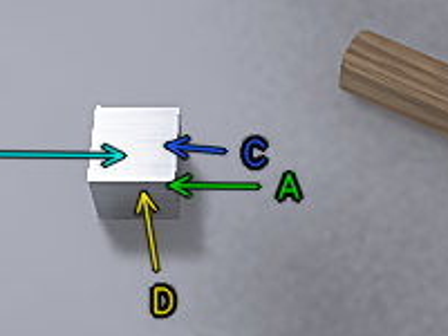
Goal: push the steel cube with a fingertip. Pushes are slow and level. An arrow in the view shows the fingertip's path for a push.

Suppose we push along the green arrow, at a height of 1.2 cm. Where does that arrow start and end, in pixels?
From (257, 186) to (170, 185)

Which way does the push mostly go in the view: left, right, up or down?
left

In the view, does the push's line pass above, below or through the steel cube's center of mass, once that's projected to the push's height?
Below it

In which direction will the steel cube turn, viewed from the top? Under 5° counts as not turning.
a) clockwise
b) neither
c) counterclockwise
a
